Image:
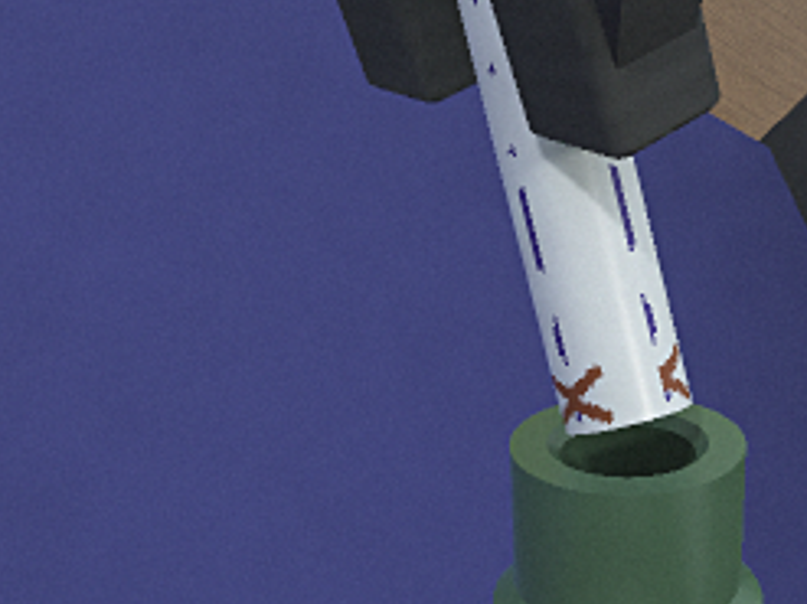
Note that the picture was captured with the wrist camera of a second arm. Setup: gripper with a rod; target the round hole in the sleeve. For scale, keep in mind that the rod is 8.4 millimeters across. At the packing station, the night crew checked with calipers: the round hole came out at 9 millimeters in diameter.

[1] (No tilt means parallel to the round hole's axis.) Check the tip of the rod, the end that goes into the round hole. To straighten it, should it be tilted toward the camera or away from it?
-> Away from it
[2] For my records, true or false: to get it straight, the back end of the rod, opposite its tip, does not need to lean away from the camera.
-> True
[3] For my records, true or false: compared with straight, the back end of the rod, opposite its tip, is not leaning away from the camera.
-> False
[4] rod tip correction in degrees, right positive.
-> -13.8
